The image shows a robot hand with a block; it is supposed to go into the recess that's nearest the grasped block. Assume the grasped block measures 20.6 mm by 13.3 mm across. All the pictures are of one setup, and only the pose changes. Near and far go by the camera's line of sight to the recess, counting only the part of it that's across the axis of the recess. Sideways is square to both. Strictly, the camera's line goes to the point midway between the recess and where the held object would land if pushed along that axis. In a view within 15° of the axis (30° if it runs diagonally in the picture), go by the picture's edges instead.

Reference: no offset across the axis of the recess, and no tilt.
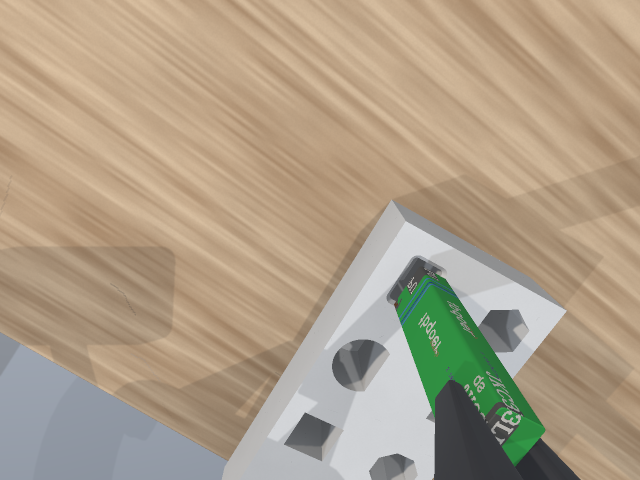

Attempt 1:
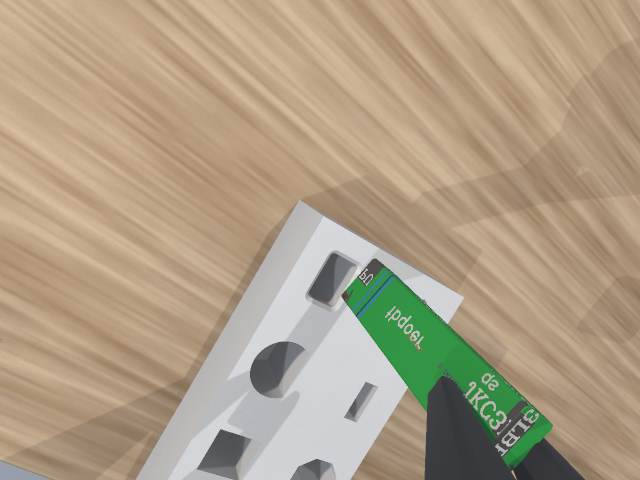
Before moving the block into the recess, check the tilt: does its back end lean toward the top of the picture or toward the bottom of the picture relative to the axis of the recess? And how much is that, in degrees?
down, 6°
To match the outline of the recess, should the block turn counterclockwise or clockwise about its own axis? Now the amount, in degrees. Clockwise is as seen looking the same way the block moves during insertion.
counterclockwise, 9°
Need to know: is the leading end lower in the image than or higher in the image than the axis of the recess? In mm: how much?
higher, 3 mm
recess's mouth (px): (334, 281)
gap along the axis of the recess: 15 mm

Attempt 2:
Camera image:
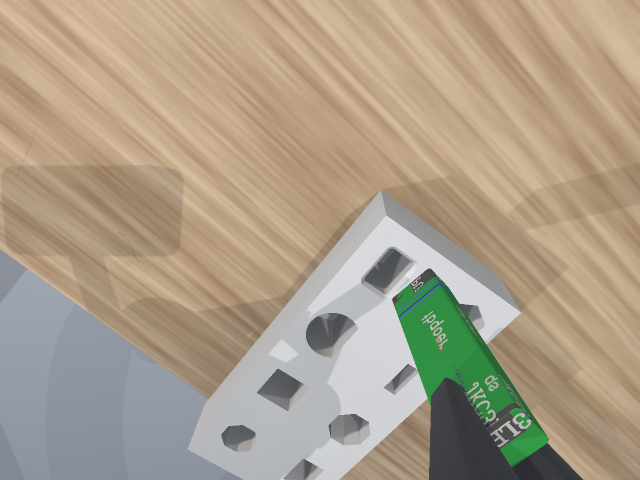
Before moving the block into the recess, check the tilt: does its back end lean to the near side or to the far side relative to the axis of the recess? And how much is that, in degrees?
near side, 5°
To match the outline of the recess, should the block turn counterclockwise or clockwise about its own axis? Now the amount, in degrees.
counterclockwise, 10°
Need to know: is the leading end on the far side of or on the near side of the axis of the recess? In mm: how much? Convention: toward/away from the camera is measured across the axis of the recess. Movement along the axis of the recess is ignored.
near side, 3 mm
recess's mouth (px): (389, 273)
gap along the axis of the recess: 28 mm
